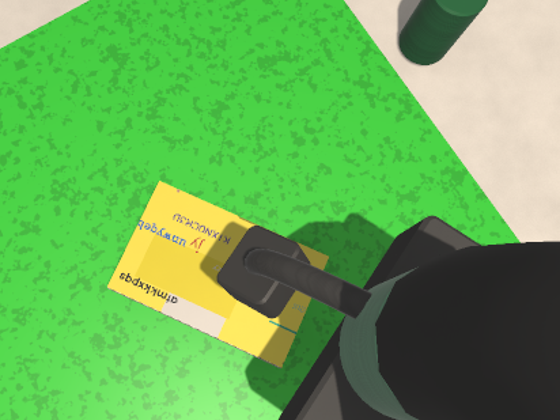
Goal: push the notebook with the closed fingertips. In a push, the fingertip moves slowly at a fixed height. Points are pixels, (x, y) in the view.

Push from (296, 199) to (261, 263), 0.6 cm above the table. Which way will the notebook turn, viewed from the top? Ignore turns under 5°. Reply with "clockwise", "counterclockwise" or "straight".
clockwise
